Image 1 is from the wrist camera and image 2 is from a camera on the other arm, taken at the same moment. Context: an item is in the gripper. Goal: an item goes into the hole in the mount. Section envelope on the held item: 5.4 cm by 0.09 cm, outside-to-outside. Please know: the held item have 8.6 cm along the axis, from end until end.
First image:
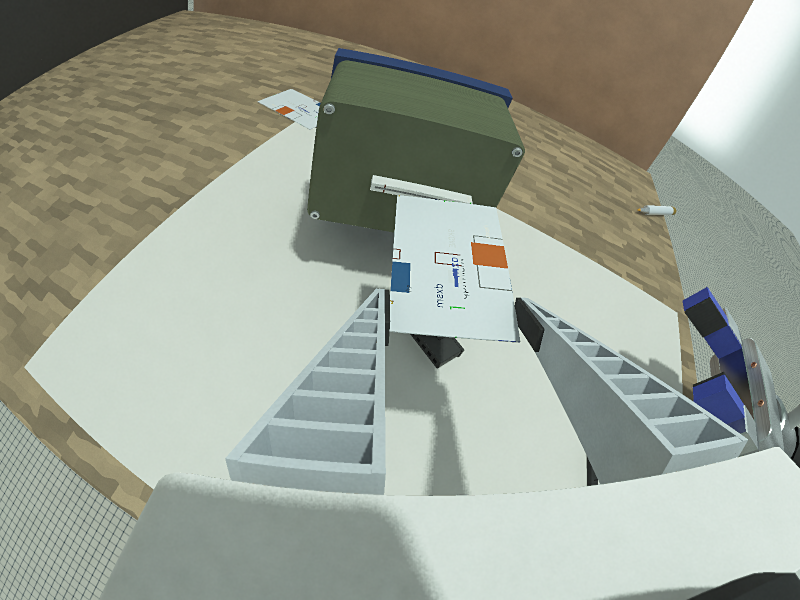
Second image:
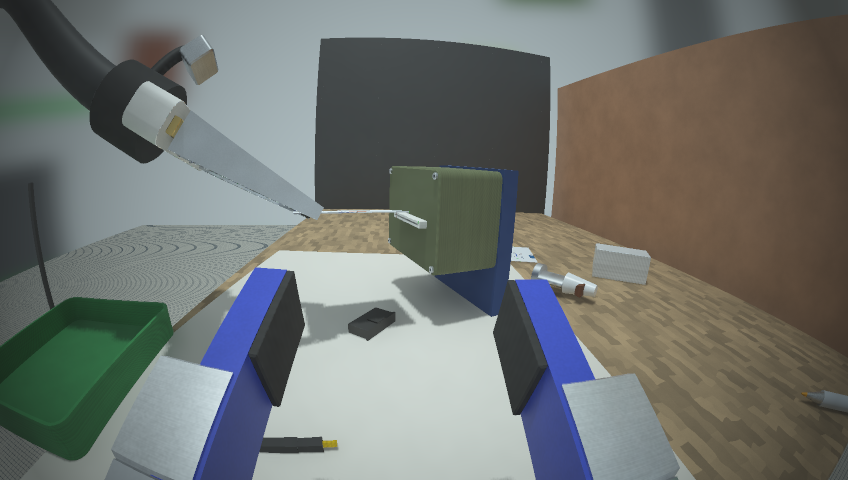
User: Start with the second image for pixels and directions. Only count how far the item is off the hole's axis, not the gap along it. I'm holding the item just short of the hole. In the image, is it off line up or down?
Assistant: up
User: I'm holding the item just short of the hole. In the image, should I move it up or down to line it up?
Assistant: down
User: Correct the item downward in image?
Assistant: Yes
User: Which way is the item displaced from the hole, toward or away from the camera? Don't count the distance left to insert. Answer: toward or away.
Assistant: toward
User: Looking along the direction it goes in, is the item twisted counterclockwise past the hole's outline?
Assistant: Yes.
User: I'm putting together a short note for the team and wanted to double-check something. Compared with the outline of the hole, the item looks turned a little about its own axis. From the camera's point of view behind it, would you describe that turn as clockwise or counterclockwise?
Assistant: Counterclockwise
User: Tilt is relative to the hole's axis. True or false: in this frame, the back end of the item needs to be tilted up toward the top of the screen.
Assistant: False
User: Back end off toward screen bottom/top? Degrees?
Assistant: Toward screen top, 2°
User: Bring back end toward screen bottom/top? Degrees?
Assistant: Toward screen bottom, 2°
